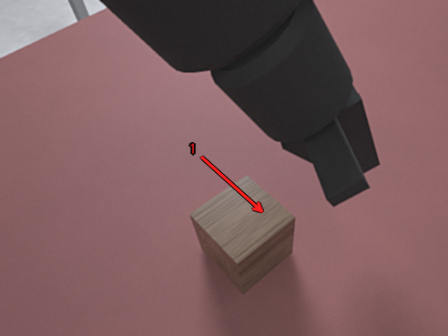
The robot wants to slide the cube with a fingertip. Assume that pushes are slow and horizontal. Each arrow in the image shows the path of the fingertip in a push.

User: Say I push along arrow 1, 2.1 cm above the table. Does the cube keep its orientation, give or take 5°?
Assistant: No.
